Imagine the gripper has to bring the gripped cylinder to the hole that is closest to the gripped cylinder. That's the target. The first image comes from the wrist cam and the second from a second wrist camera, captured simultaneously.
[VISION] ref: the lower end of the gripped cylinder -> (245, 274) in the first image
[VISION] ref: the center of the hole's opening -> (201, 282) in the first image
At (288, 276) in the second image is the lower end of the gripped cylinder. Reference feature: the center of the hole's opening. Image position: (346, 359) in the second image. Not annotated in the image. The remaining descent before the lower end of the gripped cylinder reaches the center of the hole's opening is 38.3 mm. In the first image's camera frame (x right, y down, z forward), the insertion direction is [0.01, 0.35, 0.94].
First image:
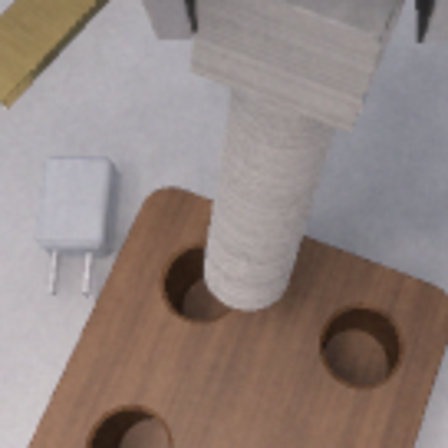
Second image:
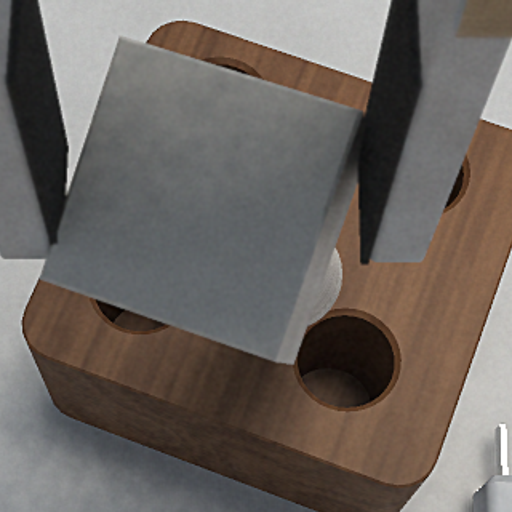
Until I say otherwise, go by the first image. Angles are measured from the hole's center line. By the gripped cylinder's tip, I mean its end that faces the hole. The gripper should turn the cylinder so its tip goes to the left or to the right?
So the tip goes to the right.
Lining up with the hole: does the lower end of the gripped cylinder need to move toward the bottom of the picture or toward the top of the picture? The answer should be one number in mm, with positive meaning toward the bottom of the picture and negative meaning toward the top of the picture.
-6.3
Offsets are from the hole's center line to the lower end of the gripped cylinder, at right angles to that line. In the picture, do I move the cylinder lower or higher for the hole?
Move it higher in the picture.
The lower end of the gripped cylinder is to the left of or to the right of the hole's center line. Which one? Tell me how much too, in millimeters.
16.6 mm right
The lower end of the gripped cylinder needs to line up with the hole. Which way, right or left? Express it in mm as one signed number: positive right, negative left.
-16.6
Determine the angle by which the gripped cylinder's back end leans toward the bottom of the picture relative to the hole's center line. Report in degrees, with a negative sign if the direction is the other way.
-16.8
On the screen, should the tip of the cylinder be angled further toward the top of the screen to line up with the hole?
Yes
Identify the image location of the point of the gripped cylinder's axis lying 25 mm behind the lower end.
(257, 225)
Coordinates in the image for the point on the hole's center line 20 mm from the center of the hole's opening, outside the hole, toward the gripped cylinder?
(194, 267)
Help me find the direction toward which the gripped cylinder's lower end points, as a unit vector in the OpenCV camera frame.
[-0.16, 0.60, 0.79]
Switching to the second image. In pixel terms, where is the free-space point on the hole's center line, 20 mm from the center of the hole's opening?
(356, 331)
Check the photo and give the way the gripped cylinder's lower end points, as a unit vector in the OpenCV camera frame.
[0.18, -0.03, 0.98]
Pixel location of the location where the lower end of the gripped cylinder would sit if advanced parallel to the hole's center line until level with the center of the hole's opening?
(277, 335)
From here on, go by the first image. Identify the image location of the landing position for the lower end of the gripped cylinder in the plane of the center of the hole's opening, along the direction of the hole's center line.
(253, 301)
